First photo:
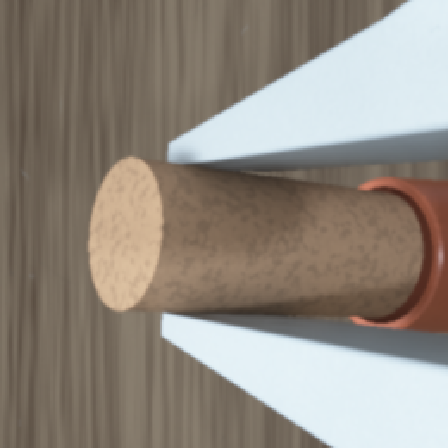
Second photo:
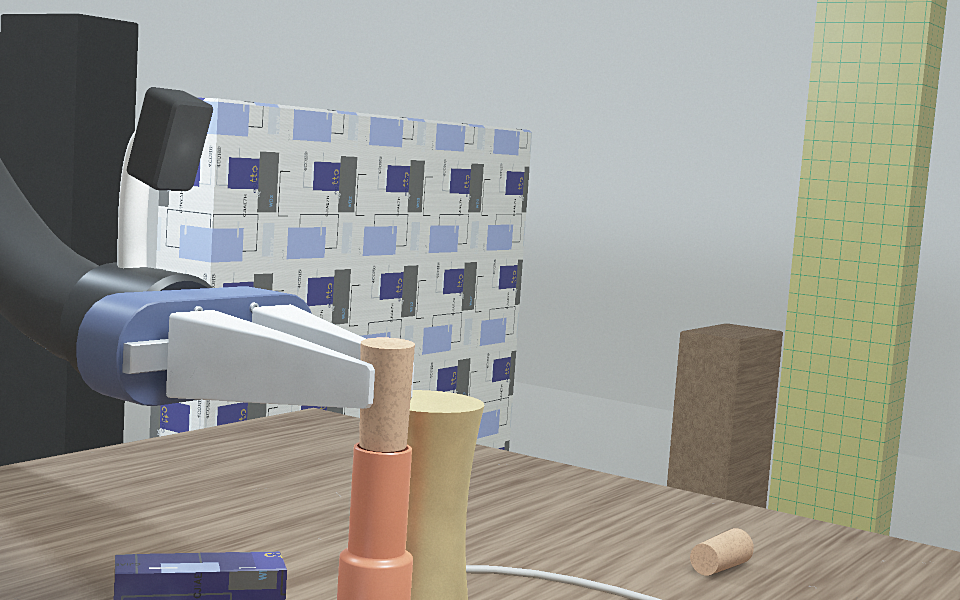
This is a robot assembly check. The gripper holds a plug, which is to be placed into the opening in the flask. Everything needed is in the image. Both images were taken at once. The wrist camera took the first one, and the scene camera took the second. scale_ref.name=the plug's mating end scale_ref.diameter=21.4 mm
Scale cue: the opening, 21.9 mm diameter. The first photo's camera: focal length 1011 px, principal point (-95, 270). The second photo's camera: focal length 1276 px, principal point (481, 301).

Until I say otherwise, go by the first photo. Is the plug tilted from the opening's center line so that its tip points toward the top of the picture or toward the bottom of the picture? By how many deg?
3 deg down

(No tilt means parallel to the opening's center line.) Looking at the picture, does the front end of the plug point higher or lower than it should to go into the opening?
lower

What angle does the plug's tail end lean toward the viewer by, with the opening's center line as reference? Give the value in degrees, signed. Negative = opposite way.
-2

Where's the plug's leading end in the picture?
(375, 255)

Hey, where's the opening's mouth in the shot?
(379, 255)

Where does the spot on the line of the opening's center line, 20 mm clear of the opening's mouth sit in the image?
(271, 252)

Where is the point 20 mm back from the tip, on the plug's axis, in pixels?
(265, 245)

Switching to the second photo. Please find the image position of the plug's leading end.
(383, 445)

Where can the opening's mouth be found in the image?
(383, 446)

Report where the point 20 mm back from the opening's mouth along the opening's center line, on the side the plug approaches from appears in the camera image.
(385, 400)

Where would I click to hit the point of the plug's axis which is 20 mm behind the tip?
(385, 399)

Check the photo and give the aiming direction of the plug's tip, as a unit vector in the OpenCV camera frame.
[-0.06, 0.98, 0.17]

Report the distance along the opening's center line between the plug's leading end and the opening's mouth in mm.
0.7 mm

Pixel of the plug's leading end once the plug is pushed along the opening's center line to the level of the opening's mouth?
(382, 446)

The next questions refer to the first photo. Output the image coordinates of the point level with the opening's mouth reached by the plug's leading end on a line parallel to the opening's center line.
(379, 255)
